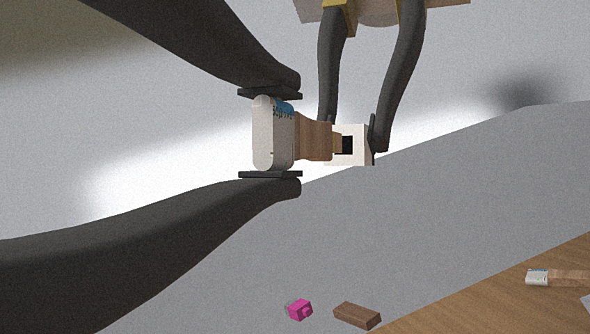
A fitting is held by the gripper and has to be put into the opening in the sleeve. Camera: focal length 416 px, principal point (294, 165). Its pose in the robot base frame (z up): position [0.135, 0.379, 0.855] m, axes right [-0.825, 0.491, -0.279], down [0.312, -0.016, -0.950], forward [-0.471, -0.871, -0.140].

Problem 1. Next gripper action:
It's lined up and straight, so push it straight in.
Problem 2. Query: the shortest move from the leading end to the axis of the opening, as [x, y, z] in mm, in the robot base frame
[0.0, 0.0, -0.1]
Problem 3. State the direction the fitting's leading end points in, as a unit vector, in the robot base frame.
[-0.74, -0.63, -0.23]
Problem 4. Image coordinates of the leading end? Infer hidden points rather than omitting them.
(332, 143)
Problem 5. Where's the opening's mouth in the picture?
(343, 145)
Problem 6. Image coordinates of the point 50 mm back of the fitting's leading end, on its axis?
(294, 137)
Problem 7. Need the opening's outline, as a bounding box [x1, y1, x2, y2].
[334, 135, 352, 154]
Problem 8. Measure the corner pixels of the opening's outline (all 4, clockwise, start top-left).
(334, 136), (352, 135), (352, 154), (334, 154)
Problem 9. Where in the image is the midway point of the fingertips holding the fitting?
(282, 135)
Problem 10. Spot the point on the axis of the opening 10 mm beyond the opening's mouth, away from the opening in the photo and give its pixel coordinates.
(338, 144)
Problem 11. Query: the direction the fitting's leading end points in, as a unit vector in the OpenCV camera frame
[0.37, -0.01, 0.93]
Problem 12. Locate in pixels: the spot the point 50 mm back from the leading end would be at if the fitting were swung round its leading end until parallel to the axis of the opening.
(293, 137)
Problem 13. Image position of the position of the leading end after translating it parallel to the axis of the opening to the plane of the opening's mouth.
(343, 145)
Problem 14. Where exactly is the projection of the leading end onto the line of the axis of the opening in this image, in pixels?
(332, 143)
